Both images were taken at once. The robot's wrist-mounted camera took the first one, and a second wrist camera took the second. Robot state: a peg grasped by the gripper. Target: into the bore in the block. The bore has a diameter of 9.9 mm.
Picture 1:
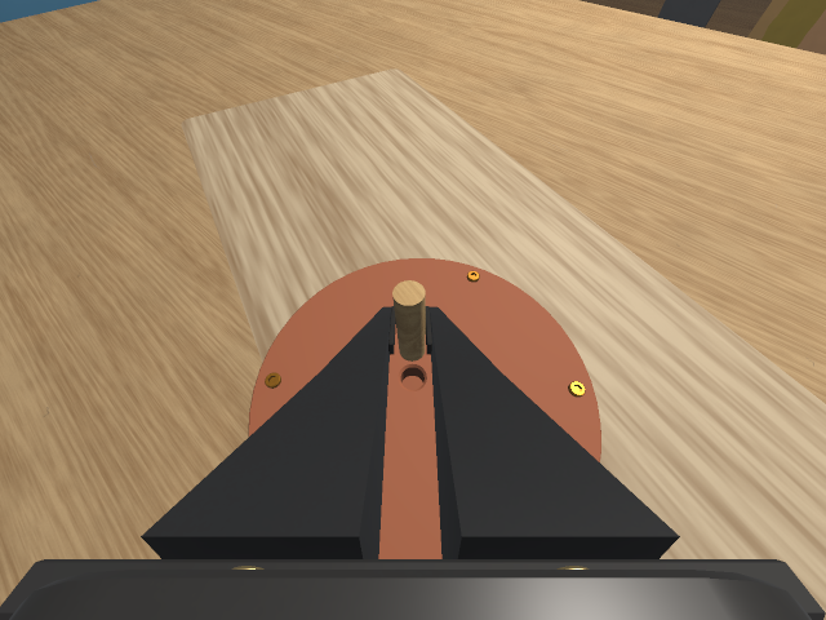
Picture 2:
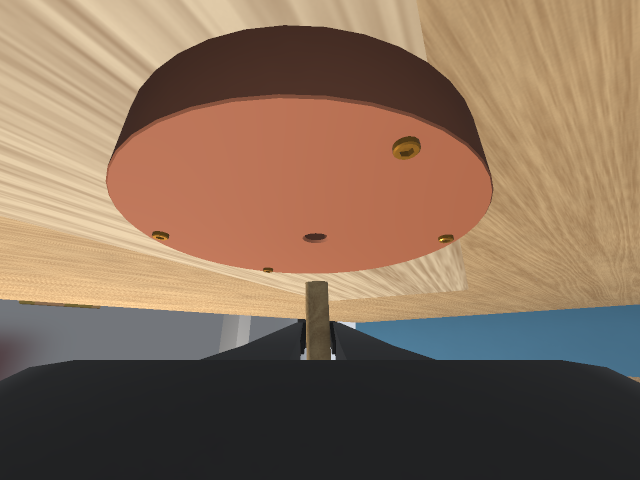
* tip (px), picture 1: (412, 349)
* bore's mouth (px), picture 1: (412, 377)
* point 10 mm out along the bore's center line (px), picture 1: (412, 367)
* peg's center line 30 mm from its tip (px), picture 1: (409, 299)
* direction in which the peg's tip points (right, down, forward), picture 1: [0.03, 0.62, 0.78]
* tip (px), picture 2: (316, 282)
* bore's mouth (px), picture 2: (316, 238)
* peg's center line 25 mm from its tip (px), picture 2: (318, 346)
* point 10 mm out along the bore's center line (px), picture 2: (315, 260)
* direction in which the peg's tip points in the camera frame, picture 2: [-0.03, -0.95, 0.32]
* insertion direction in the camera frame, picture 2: [0.00, -0.92, 0.39]
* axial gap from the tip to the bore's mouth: 19.0 mm
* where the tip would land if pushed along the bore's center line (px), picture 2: (316, 241)
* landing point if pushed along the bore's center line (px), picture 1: (411, 369)
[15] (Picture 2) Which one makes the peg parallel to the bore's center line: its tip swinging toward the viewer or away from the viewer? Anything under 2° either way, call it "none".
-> away
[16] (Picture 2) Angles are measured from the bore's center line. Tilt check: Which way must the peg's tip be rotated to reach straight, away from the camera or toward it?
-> The tip must be rotated 4.1° away from the camera.
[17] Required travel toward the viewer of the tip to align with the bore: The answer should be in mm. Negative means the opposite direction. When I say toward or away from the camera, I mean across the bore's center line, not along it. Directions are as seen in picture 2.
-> +3.4
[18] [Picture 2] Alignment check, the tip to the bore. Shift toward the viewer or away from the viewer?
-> toward
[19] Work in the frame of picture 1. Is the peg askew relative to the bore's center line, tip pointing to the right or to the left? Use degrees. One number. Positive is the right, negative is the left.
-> +2.0
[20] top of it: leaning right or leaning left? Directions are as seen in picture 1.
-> left
